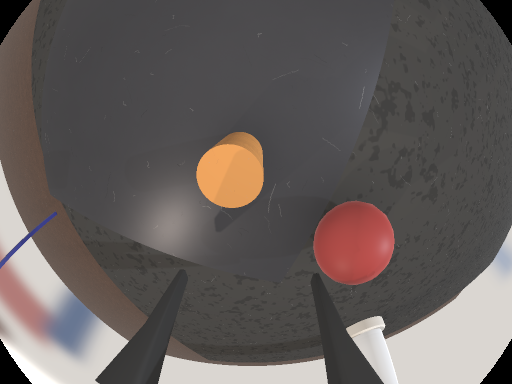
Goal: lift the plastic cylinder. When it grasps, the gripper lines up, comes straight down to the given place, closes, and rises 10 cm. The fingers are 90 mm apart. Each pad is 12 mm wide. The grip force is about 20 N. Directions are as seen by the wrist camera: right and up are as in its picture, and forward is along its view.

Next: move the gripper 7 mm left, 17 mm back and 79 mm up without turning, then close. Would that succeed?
Yes
